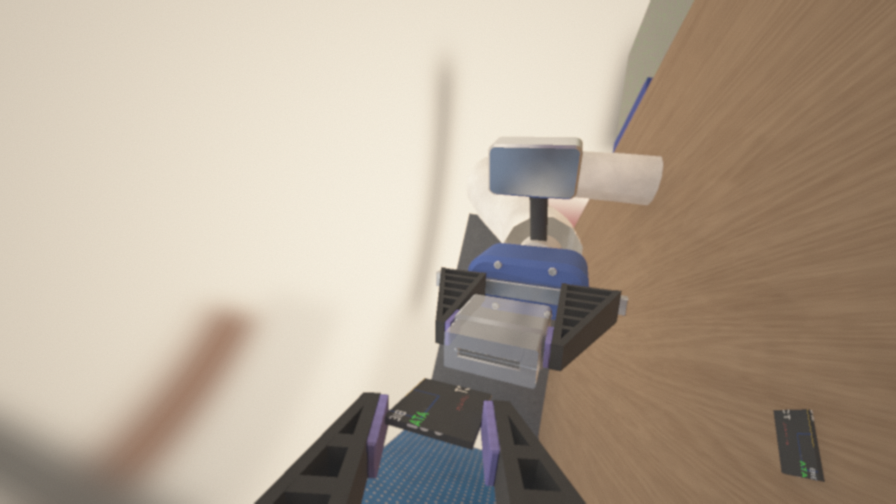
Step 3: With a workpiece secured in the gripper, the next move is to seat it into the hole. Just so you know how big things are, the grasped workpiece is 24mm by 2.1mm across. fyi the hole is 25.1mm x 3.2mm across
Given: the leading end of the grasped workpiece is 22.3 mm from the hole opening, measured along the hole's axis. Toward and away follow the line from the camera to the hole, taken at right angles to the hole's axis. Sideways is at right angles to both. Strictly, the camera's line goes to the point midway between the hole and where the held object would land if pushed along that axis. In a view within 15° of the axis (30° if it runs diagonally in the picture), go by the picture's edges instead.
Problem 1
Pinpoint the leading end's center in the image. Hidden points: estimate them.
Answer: (456, 388)
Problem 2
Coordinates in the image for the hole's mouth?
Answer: (487, 359)
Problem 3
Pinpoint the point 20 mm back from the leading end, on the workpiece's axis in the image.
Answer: (439, 412)
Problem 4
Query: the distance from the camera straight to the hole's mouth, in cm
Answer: 13.7 cm
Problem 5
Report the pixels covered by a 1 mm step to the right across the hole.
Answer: 2.6
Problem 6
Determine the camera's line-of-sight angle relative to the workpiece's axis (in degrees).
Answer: 24
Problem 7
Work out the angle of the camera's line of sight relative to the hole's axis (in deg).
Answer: 34
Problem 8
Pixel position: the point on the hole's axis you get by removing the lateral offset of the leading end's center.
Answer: (470, 392)
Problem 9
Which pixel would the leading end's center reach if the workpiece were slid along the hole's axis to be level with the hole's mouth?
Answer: (476, 356)
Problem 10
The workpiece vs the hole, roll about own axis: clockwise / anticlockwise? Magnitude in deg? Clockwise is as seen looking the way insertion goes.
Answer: 1° clockwise
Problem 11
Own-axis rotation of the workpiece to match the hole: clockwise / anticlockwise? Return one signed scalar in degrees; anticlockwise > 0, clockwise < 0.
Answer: 1
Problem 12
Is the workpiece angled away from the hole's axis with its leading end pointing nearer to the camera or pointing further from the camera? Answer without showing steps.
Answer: further
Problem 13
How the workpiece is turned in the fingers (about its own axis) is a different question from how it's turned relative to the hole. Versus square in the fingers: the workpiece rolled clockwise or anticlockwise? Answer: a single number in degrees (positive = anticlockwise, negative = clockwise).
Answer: -4
